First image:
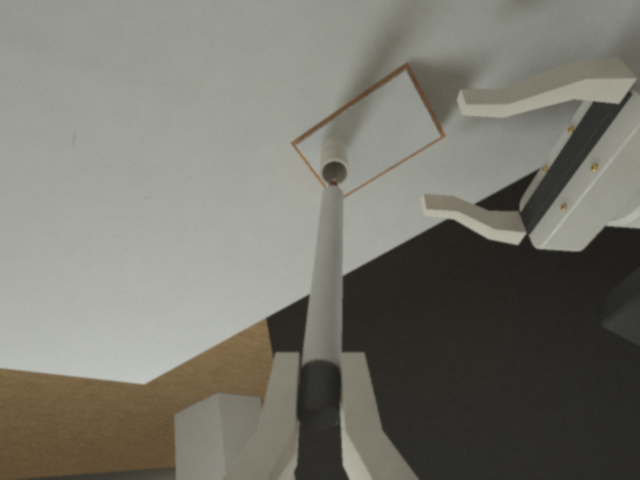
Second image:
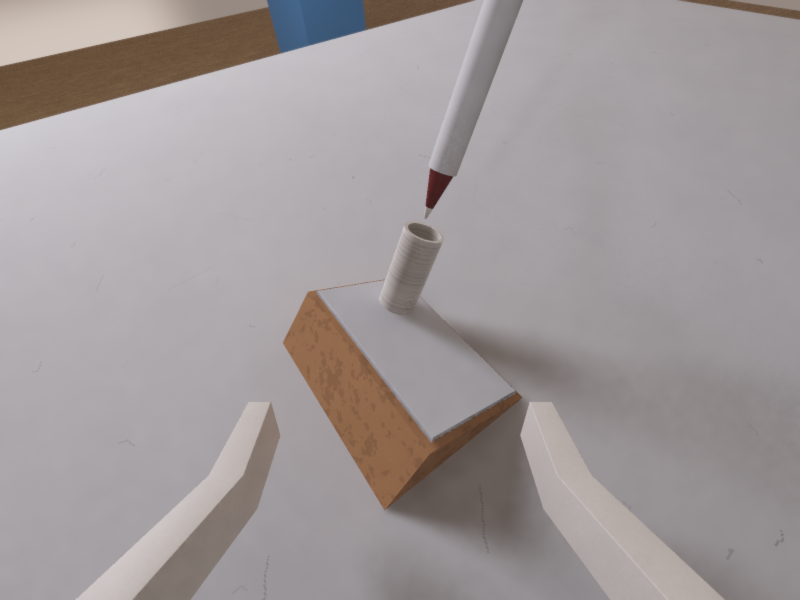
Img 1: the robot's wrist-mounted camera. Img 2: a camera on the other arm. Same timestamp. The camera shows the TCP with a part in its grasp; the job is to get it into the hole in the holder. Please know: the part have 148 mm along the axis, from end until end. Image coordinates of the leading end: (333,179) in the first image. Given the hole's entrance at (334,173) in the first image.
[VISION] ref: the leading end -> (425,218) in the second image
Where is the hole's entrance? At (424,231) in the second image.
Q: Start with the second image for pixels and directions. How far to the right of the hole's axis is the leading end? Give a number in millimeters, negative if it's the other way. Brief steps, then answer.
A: Leading end at (425,218), hole at (424,231)
Gap along the axis ≈ 5.6 mm
Pushed straight in, it lands at (420,230)
Its miss has a component of 3.9 px left
Scale that way ≈ 2.37 px/mm
Offset = 3.9 / 2.37 = 1.6 mm
Answer: -1.6
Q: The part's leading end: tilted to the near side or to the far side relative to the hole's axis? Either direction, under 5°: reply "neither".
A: neither
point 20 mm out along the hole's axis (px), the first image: (335,188)
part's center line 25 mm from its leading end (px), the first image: (332,199)
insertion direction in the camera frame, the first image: [0.00, -0.55, 0.84]
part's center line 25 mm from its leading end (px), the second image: (446,158)
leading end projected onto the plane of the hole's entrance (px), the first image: (333,175)
